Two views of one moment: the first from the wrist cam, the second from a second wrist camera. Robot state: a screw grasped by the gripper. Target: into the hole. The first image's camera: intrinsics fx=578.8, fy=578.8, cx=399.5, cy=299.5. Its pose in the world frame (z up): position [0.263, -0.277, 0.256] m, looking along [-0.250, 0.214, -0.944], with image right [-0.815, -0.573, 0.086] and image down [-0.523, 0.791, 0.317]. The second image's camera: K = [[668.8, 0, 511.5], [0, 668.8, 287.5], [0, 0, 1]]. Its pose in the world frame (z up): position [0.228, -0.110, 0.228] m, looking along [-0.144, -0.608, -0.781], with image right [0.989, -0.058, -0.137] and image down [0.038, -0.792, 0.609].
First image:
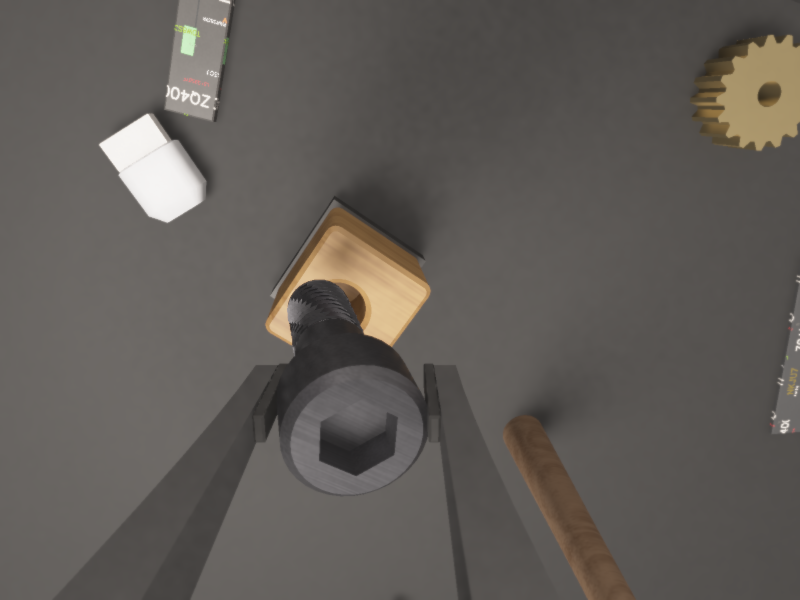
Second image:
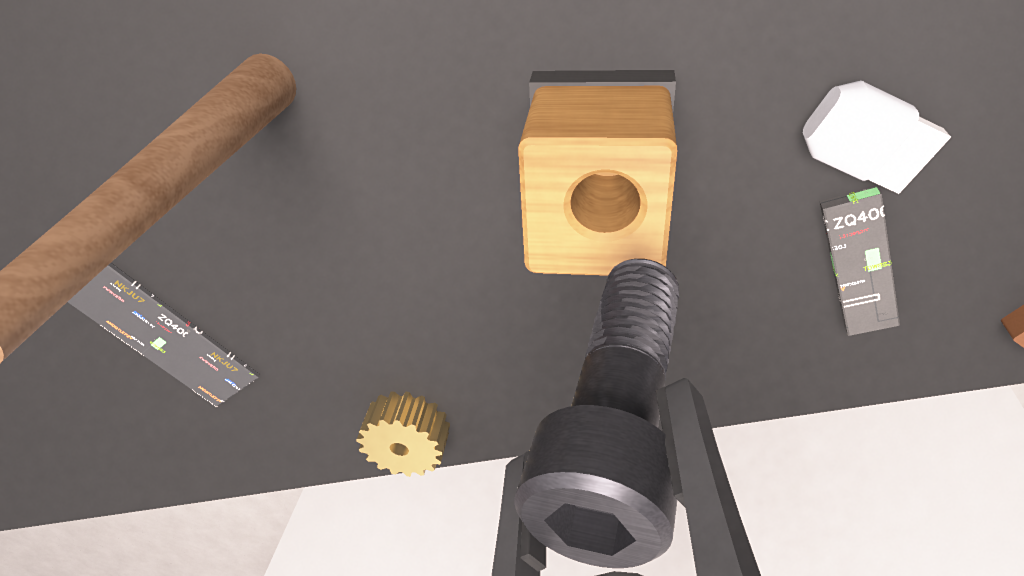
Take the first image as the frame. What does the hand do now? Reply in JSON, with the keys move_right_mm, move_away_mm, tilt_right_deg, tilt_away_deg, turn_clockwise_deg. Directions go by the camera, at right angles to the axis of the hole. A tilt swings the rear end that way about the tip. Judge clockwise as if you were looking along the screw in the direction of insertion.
{"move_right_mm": 6.7, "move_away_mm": 11.1, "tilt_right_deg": -9, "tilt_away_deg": -1, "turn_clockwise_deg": 0}
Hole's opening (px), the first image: (337, 311)
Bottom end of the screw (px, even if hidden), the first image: (318, 307)
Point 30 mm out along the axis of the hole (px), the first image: (336, 342)
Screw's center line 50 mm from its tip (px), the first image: (341, 382)
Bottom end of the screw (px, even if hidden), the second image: (642, 285)
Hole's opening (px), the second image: (605, 206)
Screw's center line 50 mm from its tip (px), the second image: (610, 432)
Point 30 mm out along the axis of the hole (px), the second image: (601, 264)
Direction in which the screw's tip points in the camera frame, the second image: [0.28, -0.64, 0.72]
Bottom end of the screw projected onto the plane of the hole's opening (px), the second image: (641, 226)
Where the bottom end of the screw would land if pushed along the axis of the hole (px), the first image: (322, 280)

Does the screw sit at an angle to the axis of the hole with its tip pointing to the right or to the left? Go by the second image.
Right

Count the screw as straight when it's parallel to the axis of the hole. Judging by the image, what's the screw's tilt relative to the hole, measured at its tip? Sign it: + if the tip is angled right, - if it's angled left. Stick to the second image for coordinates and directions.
8.7°

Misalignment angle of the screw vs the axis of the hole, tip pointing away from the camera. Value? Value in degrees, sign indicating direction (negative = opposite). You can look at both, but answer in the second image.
-3.0

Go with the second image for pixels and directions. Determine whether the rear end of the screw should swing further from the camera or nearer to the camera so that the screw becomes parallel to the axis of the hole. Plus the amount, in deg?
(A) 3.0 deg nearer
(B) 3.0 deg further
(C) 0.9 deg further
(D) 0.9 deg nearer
A
